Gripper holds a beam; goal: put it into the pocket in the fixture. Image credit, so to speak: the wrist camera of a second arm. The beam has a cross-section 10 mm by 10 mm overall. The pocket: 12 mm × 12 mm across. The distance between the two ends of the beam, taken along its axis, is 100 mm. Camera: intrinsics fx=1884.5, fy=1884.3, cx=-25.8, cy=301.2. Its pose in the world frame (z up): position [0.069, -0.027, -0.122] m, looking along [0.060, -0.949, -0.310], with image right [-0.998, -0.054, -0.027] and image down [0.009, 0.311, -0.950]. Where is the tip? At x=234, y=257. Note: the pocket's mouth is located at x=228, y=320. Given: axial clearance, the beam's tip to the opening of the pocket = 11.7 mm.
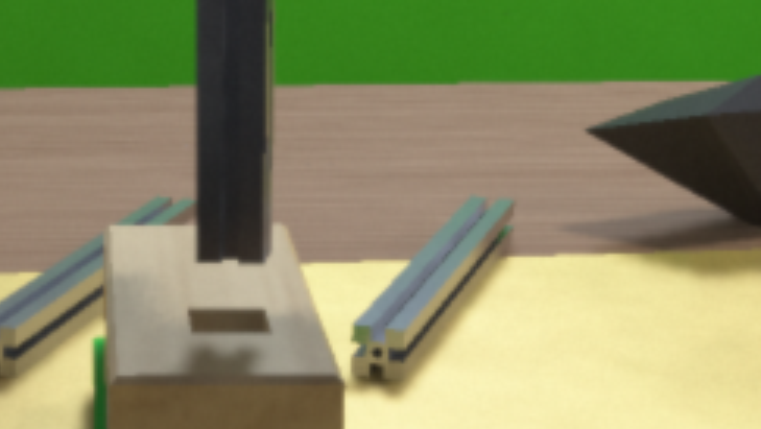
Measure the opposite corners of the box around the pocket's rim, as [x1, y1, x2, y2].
[187, 308, 272, 333]
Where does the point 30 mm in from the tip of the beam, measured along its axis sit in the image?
x=235, y=53
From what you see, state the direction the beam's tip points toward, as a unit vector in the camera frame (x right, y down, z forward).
[0.02, 0.97, 0.23]
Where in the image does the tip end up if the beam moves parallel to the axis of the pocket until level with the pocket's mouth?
x=232, y=331
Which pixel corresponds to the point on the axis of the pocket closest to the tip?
x=229, y=247
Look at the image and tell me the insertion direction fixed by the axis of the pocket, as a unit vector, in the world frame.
[0.00, 0.00, -1.00]
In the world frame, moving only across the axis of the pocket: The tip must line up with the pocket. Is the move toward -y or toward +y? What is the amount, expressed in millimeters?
-y, 5 mm
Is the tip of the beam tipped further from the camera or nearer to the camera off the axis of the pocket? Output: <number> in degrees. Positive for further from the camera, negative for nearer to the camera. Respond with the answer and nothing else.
-5
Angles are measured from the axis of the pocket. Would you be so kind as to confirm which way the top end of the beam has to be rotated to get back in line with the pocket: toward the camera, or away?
Toward
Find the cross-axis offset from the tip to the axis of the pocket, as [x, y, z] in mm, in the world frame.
[0.2, -5.1, 0.0]
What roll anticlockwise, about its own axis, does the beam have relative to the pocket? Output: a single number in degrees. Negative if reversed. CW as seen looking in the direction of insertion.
-12
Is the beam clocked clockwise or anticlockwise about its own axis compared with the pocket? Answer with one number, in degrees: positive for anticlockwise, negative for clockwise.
-12
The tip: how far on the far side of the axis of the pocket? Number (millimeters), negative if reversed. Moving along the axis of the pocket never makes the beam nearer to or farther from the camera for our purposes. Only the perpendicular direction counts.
-5
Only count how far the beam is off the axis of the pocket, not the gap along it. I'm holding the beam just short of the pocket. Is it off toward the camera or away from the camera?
It's off toward the camera.
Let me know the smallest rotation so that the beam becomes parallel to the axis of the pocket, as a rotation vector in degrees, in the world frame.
[-5, 0, 0]
